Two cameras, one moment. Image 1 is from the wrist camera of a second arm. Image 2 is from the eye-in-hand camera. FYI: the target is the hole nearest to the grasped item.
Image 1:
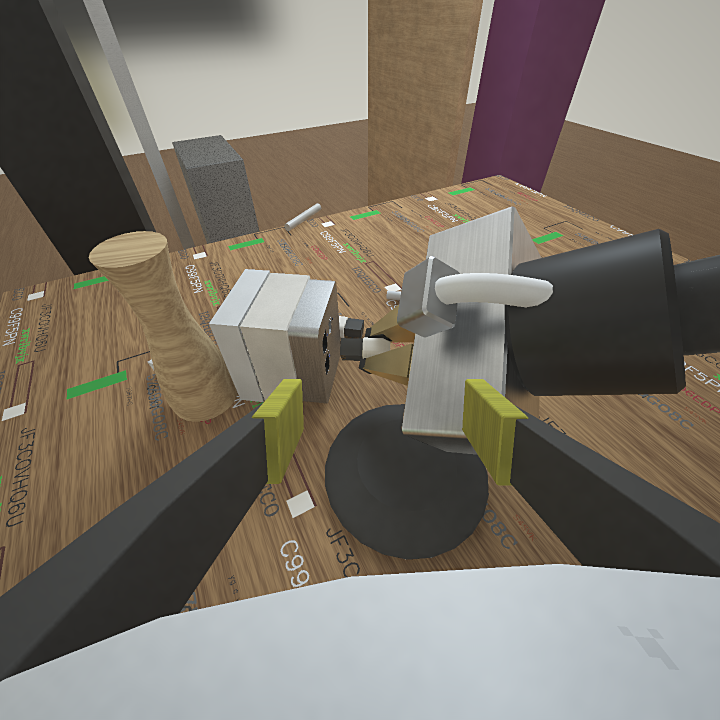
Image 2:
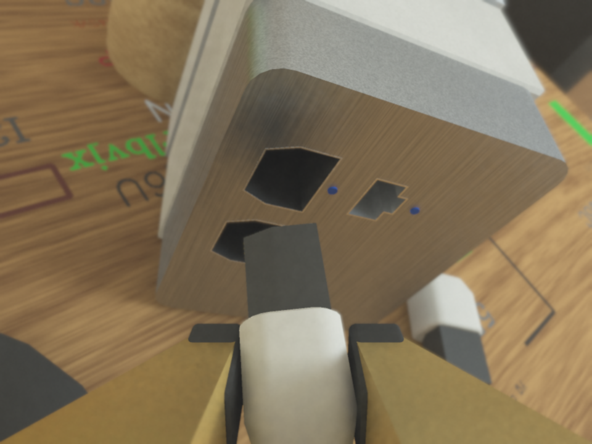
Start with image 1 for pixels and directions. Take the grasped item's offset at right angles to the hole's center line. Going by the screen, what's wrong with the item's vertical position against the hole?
It's low

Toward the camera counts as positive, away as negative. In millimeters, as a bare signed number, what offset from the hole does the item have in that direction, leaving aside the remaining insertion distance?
-4.6

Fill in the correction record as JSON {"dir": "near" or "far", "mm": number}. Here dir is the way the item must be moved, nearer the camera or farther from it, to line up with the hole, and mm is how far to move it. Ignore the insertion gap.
{"dir": "near", "mm": 4.6}

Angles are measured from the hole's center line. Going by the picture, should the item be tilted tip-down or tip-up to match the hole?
tip-up
